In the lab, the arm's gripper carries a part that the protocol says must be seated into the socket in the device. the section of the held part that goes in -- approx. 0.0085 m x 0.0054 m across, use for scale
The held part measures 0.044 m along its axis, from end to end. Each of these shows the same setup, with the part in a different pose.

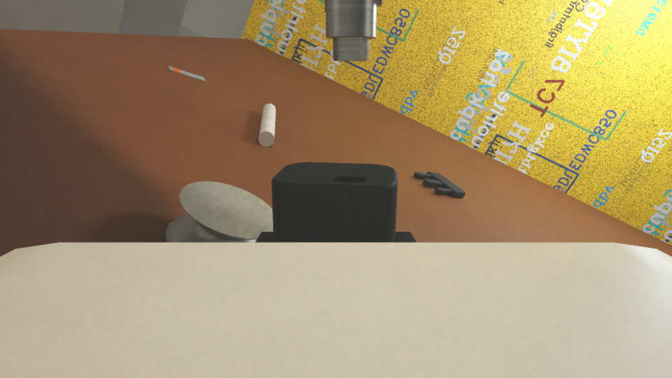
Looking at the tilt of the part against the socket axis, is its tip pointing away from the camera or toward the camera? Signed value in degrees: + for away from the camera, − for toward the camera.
0.0
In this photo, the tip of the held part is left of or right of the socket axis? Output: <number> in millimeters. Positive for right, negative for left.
0.0
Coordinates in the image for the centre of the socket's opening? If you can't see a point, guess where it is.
(349,179)
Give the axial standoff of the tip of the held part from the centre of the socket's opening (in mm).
28.6 mm

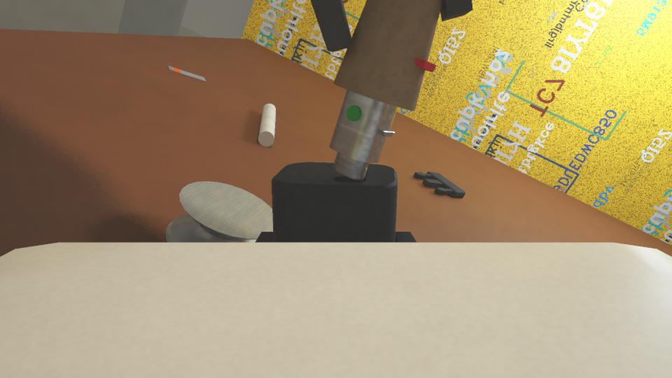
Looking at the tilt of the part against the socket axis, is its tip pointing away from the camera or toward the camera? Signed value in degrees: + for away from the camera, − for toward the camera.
1.0
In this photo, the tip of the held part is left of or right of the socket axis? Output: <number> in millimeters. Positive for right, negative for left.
-0.4
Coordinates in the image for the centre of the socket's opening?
(349,179)
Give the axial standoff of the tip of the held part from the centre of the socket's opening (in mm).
2.4 mm

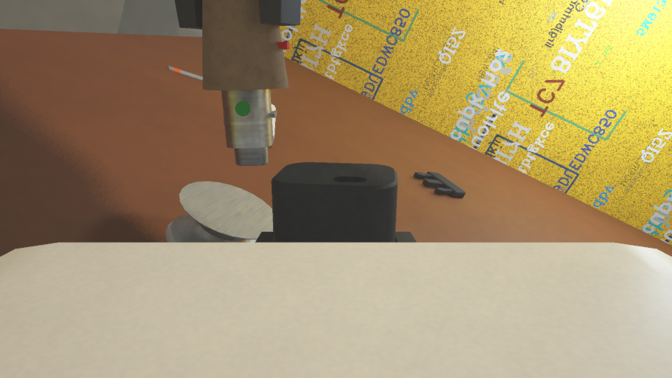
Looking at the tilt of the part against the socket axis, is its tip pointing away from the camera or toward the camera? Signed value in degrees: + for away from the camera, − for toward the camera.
1.5
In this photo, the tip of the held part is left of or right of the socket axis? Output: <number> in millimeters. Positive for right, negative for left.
-24.7
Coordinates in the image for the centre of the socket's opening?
(349,179)
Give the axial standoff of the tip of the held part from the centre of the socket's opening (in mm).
3.0 mm
